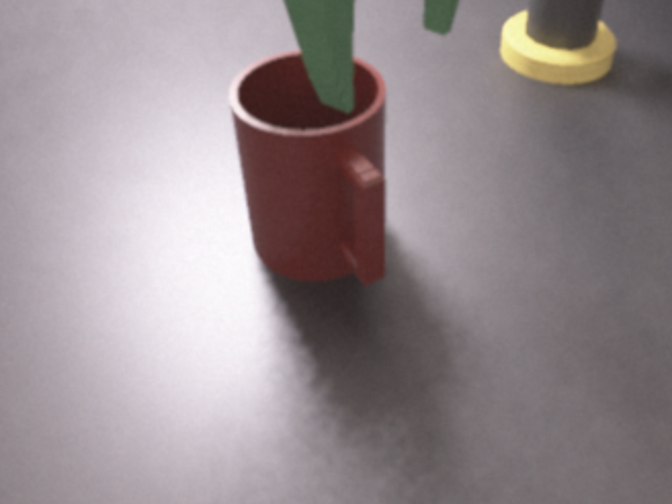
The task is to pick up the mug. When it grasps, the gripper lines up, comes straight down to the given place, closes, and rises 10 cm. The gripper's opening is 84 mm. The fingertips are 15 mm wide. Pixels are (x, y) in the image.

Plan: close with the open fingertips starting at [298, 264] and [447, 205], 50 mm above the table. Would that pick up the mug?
Yes.
